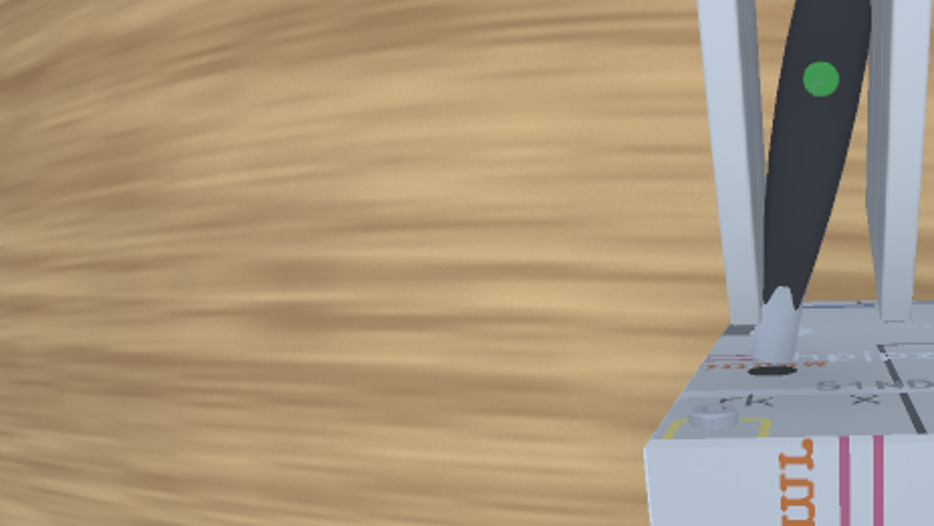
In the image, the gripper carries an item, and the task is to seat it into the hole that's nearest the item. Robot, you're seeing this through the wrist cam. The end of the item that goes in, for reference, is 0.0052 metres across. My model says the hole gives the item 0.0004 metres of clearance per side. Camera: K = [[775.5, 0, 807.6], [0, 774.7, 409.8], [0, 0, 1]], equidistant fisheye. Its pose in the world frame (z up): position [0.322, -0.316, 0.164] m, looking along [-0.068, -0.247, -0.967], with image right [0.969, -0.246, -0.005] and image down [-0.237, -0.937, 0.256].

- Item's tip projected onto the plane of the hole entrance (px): (772, 368)

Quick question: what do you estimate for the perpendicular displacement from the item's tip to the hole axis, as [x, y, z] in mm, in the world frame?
[0.1, 0.0, 1.7]

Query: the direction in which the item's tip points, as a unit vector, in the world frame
[-0.41, -0.91, -0.10]
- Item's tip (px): (772, 356)
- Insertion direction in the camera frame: [0.02, 0.97, 0.26]
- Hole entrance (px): (772, 370)

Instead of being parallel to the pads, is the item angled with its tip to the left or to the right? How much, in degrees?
11° left

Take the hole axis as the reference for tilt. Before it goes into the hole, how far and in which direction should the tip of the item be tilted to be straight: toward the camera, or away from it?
7° toward the camera

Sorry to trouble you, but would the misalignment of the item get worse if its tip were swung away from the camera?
Yes
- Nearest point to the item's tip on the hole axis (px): (771, 359)
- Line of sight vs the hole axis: 78°
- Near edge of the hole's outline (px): (772, 376)
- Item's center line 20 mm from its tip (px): (800, 192)
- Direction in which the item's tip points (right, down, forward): [-0.17, 0.92, 0.35]

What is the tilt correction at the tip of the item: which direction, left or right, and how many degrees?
Right, 11°

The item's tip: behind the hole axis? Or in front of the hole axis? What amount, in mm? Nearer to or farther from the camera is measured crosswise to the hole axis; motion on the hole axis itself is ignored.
2 mm behind
